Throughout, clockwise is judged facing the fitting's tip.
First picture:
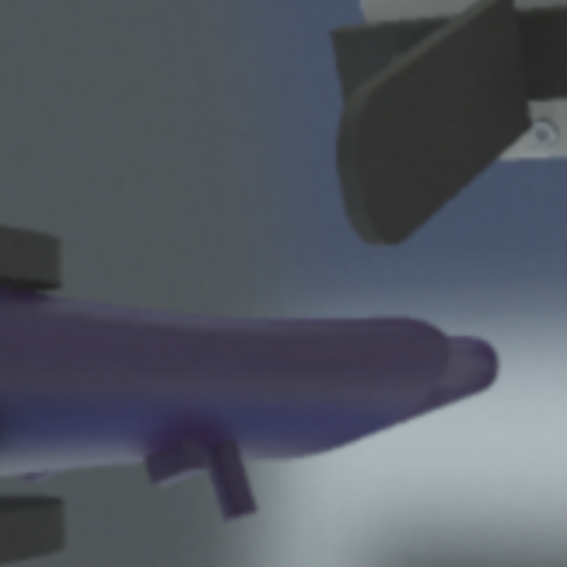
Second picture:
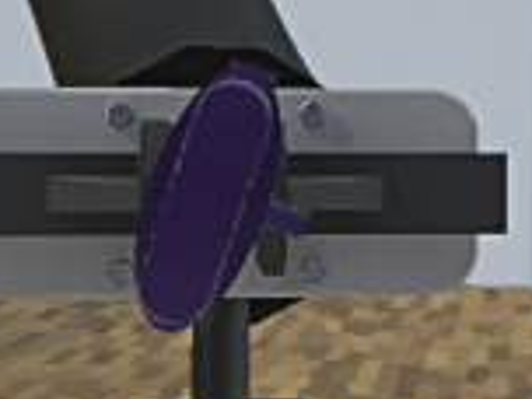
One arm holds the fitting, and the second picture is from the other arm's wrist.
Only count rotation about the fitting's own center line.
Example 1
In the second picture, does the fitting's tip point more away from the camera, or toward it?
toward

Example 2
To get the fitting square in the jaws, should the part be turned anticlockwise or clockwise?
anticlockwise
